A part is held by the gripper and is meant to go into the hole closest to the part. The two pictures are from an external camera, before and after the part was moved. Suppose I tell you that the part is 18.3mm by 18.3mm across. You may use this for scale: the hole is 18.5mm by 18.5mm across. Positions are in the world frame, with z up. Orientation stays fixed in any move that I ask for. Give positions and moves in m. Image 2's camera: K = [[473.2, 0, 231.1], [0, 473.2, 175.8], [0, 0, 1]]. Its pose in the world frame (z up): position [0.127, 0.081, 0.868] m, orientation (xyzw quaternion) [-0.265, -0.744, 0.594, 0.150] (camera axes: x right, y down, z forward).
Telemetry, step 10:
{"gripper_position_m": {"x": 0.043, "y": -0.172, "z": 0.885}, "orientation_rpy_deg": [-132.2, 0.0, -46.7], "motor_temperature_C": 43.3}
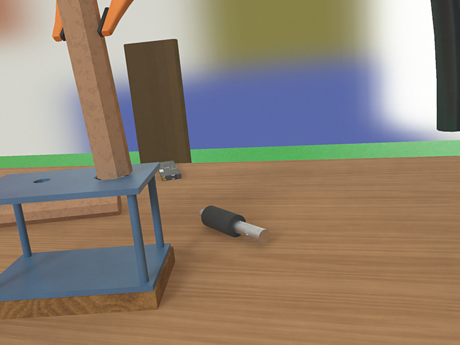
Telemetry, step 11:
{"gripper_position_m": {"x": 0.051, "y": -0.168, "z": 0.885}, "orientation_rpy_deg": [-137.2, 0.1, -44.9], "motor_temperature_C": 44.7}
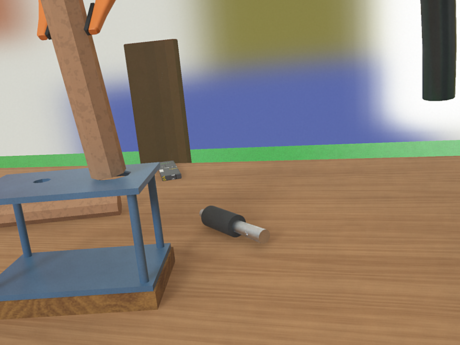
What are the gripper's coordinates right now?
{"x": 0.051, "y": -0.168, "z": 0.885}
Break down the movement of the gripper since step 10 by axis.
{"x": 0.008, "y": 0.004, "z": 0.000}
